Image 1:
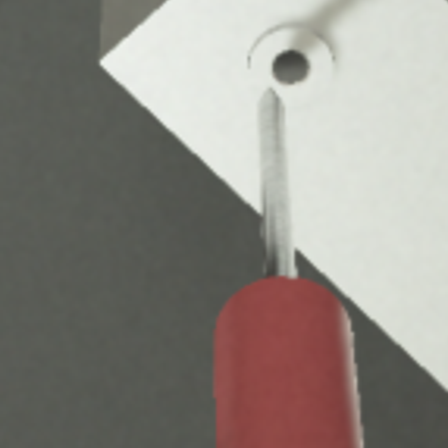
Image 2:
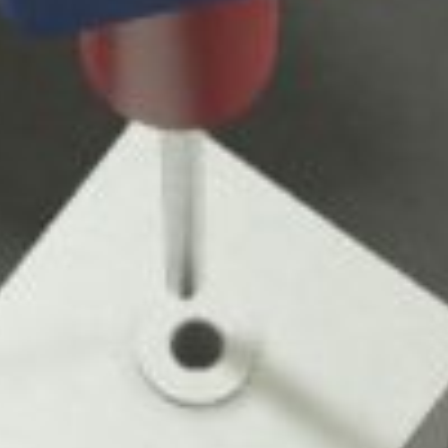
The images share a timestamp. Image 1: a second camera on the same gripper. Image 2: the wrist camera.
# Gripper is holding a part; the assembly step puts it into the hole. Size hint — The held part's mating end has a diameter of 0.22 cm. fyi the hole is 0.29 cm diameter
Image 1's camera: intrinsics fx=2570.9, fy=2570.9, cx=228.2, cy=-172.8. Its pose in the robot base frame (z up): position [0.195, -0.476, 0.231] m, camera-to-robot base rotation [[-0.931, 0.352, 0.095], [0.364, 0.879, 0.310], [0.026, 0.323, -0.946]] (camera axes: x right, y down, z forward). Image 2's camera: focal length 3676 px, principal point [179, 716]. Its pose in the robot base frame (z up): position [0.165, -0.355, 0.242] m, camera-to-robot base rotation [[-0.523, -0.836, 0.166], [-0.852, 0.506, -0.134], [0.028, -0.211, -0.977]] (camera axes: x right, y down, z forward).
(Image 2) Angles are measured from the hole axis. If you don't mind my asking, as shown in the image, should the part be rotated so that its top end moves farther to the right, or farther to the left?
Its top end should move 2.2° farther to the right.
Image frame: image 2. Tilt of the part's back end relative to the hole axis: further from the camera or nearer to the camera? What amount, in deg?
0.3° further
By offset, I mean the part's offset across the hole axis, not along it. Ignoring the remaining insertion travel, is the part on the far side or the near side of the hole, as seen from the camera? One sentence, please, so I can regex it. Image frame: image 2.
It is on the far side.
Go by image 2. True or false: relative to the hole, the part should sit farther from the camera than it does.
False
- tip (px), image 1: [269, 88]
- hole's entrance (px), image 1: [291, 68]
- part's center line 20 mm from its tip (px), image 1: [276, 215]
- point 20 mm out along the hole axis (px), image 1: [304, 182]
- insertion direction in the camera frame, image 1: [-0.03, -0.32, 0.95]
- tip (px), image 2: [185, 298]
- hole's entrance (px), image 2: [197, 344]
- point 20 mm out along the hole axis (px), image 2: [209, 221]
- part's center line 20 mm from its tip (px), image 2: [182, 166]
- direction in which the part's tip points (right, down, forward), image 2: [0.01, 0.22, 0.98]
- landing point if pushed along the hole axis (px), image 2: [183, 314]
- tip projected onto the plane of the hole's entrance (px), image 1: [267, 73]
